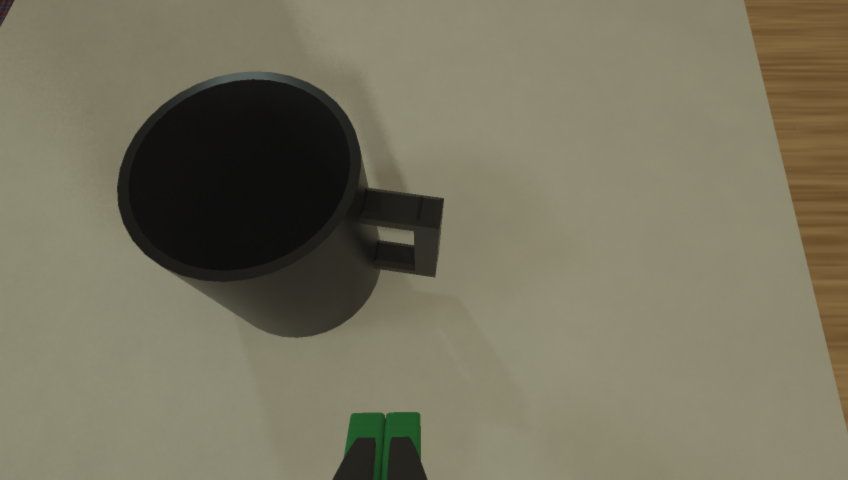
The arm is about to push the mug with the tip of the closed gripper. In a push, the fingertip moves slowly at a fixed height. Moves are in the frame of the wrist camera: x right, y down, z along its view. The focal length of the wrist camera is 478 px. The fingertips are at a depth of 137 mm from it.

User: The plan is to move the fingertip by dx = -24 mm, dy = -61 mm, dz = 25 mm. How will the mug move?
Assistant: It slides, and turns counterclockwise by about 5° (seen from above).

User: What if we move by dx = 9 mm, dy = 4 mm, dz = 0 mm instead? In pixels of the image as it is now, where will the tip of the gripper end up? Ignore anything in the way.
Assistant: (419, 448)

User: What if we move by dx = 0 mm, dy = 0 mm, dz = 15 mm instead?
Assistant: (390, 414)

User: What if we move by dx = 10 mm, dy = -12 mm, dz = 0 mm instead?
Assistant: (420, 390)
